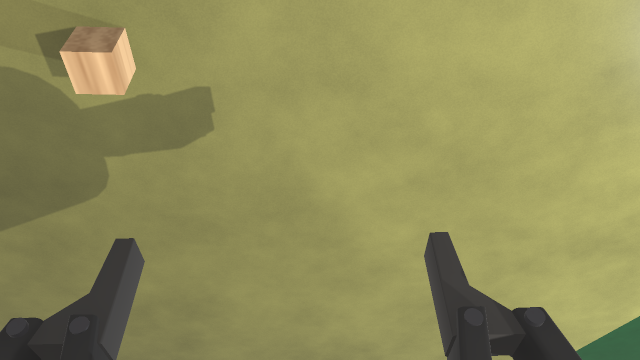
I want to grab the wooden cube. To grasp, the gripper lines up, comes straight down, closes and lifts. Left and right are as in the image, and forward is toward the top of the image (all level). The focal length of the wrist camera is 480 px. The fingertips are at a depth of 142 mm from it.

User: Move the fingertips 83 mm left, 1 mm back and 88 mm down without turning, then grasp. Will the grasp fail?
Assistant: Yes.
